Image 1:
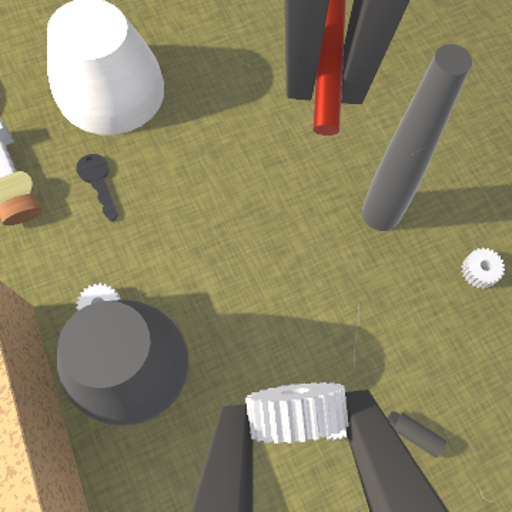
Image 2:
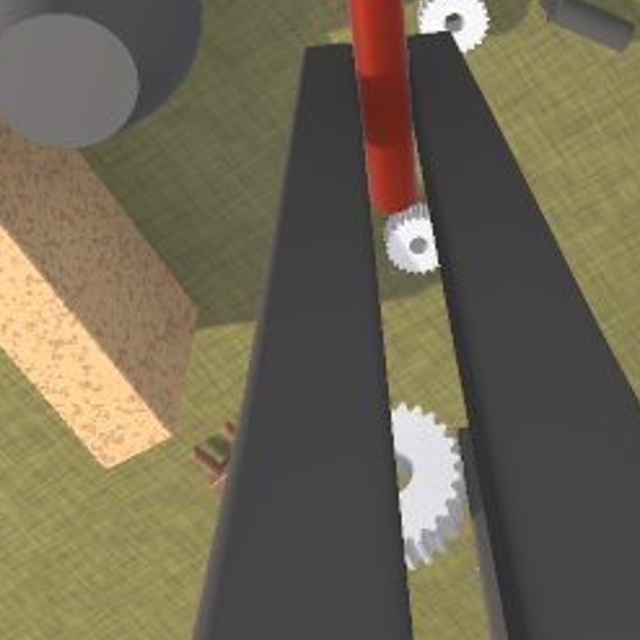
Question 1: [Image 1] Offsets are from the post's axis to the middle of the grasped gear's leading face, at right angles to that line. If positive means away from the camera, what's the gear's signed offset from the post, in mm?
-5 mm
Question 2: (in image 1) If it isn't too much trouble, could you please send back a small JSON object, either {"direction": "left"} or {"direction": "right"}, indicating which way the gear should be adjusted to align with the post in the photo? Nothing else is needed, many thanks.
{"direction": "right"}
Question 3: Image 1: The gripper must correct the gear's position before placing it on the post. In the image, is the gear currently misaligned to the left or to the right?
To the left
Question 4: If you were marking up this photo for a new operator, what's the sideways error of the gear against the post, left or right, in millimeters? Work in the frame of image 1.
Left, 4 mm
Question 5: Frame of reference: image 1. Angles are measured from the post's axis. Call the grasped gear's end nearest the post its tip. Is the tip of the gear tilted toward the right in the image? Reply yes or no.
no
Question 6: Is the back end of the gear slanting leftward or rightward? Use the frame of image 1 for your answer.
It slants rightward.
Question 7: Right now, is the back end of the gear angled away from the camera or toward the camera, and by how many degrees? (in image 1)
Away from the camera, 3 degrees
